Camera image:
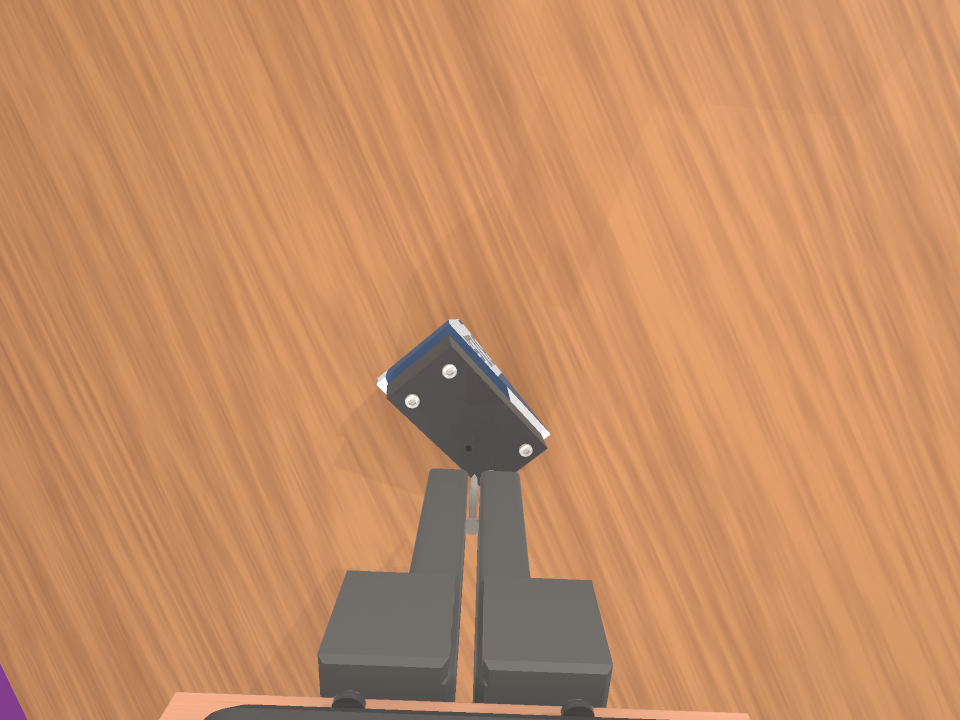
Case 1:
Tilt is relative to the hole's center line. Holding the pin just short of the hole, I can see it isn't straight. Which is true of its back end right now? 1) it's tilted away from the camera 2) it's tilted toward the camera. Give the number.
2
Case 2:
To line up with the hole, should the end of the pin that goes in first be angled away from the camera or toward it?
toward
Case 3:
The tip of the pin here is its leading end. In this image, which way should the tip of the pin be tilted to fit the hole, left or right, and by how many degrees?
Left, 7 degrees
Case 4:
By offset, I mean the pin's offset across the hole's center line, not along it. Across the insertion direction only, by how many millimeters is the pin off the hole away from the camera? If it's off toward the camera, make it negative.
-1 mm
